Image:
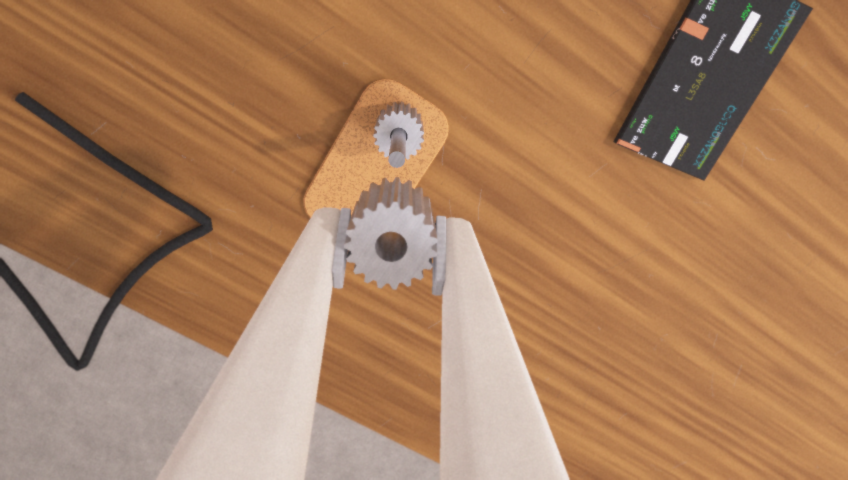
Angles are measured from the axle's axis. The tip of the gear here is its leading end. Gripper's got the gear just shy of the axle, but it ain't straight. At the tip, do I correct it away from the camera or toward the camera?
Toward
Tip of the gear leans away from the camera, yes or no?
Yes
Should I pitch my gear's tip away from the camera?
No.
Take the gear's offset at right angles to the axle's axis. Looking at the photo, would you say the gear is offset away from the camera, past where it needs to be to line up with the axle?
Yes
